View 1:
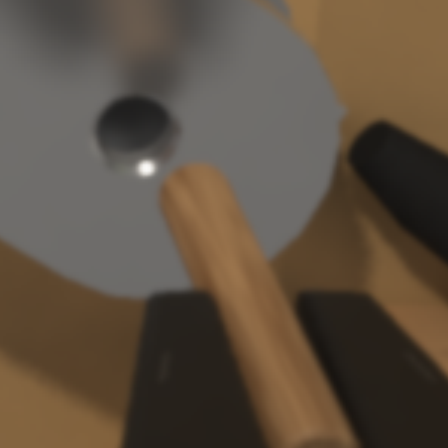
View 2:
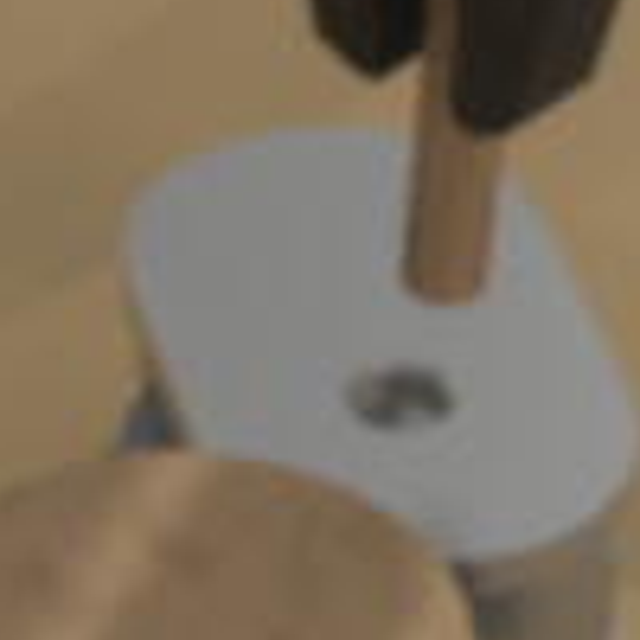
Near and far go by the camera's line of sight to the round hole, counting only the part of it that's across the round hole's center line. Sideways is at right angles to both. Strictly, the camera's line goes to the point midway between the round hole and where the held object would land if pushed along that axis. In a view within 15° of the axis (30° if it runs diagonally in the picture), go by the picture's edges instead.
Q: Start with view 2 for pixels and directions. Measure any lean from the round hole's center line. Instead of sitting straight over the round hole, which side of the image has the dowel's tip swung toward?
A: Left

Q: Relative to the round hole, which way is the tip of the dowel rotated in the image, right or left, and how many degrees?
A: Left, 2 degrees

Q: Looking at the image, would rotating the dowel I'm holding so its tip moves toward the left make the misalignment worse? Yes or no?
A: Yes

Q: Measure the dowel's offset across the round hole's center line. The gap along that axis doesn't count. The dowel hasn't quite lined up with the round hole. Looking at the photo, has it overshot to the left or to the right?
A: It has overshot to the right.

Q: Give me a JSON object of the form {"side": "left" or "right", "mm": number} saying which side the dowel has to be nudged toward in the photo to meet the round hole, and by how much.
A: {"side": "left", "mm": 2.0}

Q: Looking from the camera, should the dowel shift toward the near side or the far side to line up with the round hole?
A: Far side

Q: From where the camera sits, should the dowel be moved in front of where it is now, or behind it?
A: behind

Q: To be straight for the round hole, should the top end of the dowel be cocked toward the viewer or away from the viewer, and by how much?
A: Away from the viewer, 2°

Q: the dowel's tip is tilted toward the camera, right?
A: no
